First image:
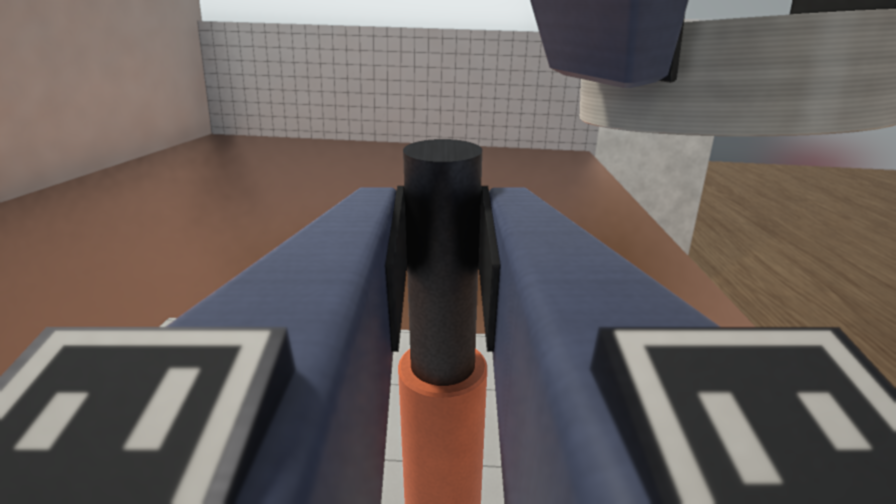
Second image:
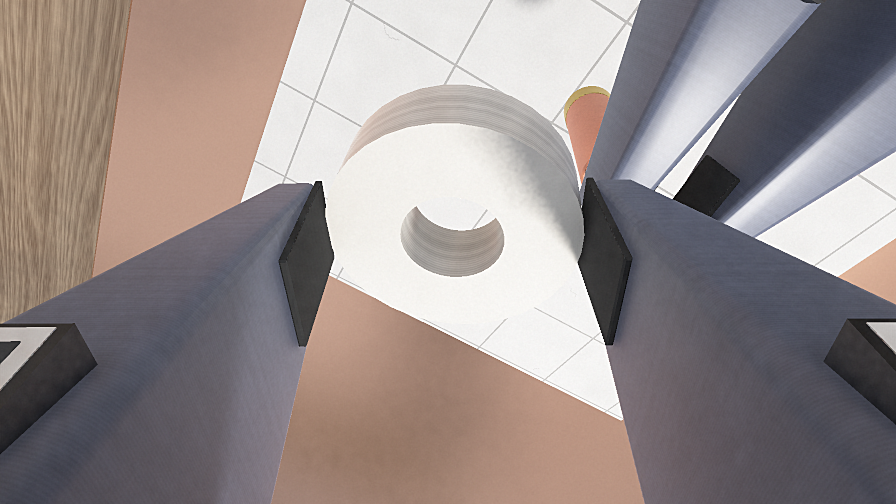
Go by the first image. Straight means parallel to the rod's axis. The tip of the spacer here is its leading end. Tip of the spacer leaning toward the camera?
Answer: Yes

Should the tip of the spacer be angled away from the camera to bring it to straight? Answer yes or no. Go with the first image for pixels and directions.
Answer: yes

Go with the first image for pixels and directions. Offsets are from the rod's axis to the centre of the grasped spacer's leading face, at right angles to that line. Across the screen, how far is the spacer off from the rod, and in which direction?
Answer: 45 mm to the right

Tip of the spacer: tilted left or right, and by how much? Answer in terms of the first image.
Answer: Right by 4°

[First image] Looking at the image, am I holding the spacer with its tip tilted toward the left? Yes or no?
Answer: No

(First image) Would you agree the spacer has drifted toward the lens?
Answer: No

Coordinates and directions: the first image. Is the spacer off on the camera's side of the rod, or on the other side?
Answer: the other side
